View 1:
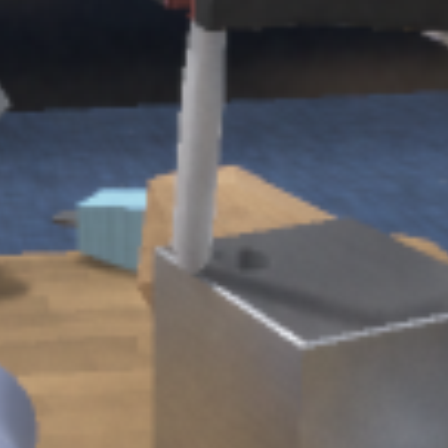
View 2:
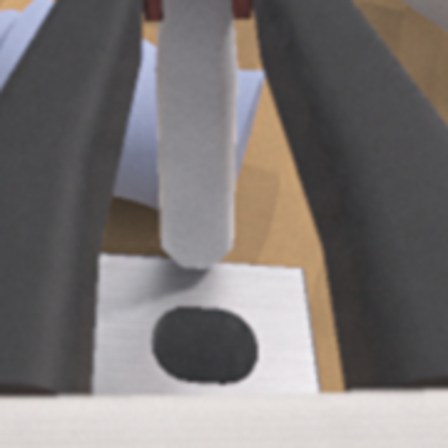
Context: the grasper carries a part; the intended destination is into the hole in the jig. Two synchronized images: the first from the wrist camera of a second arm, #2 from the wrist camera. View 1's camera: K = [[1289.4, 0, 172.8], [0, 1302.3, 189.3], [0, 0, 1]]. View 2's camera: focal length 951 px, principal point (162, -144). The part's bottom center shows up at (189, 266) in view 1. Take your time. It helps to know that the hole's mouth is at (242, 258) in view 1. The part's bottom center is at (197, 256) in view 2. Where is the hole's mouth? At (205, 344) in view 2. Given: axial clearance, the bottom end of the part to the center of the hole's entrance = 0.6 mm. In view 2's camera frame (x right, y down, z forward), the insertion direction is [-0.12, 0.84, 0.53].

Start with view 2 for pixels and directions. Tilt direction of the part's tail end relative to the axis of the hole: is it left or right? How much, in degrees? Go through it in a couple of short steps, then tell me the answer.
Bottom at (197, 256)
30 mm back along its center line: (196, 116)
If it were straight, that would be at (227, 119)
The difference has a component of 31.0 px left
At about 7.47 px/mm, that's 31.0 / 7.47 = 4.1 mm
Its tail end leans asin(4.1 / 30) = 8° that way, so its bottom points right
Answer: 8 deg left

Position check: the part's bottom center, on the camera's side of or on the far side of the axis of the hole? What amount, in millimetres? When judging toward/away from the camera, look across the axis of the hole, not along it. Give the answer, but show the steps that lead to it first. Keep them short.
View 2: bottom at (197, 256), hole at (205, 344)
View 1: bottom at (189, 266), hole at (242, 258)
Let g be the gap along the axis, d the offset away from view 2's camera, and s the offset to the right in view 2
s ≈ -4.0 mm
In view 2 it looks 11.1 mm out along the axis: 0.53 g + 0.85 d + 0.02 s = 11.1
In view 1 it looks -1.8 mm out along the axis: 0.94 g - 0.09 d + 0.31 s = -1.8
Solving: g = 0.6 mm, d = 12.8 mm
Answer: 12.8 mm to the far side

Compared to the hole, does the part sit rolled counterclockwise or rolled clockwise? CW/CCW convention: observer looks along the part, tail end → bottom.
Clockwise

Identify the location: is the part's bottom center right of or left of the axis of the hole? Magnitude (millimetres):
4.0 mm left
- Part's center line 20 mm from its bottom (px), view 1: (196, 178)
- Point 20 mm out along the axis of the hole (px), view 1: (244, 168)
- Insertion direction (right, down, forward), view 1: [-0.01, 0.96, 0.28]
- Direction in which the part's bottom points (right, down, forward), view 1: [-0.06, 0.91, 0.40]
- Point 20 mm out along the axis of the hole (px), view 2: (227, 256)
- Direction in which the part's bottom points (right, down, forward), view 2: [0.02, 0.85, 0.53]
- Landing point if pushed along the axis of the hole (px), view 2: (196, 258)
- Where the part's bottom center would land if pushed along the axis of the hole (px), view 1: (189, 268)
